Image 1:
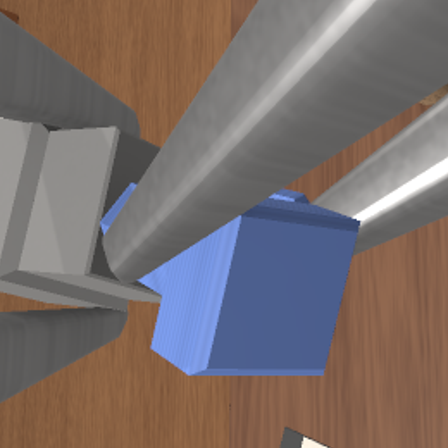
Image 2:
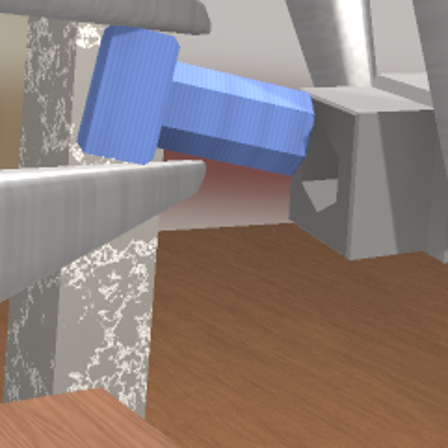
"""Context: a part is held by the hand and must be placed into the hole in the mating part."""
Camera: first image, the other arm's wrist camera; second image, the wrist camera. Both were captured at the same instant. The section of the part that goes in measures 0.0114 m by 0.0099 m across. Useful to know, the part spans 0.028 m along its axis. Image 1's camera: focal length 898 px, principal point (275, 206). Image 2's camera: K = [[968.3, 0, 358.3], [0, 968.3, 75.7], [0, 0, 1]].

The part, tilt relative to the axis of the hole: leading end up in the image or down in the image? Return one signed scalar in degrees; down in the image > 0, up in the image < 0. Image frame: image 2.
16
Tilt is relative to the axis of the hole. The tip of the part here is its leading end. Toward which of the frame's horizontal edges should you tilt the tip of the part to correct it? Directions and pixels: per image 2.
Toward the top edge
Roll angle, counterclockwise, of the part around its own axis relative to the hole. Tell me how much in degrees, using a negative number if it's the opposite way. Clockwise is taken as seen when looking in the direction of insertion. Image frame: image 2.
10
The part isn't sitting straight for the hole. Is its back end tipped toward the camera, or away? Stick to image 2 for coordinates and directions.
Away
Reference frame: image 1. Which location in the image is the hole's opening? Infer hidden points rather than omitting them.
(159, 221)
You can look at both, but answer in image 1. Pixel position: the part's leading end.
(142, 226)
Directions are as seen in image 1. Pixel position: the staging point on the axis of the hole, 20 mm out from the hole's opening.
(292, 224)
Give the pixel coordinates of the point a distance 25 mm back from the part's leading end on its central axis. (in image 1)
(265, 287)
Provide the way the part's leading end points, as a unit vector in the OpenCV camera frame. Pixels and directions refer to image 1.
[-0.59, -0.22, 0.78]
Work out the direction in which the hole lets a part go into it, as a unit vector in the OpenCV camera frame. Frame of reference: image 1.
[-0.80, -0.01, 0.60]
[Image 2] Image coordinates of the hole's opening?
(319, 170)
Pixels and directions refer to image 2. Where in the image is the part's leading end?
(302, 134)
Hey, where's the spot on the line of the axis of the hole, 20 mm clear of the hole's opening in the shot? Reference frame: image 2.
(176, 181)
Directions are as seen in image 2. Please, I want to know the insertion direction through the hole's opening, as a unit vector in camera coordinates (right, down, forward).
[0.87, -0.02, 0.50]
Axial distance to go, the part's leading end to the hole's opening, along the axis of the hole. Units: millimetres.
1.9 mm
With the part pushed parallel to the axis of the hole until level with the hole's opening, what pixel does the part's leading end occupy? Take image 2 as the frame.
(315, 134)
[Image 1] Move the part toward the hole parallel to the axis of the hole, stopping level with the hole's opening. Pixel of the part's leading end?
(130, 226)
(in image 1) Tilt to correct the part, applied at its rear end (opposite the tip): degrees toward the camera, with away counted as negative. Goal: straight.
-16°
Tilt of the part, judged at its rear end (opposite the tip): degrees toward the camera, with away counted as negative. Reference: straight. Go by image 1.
16°
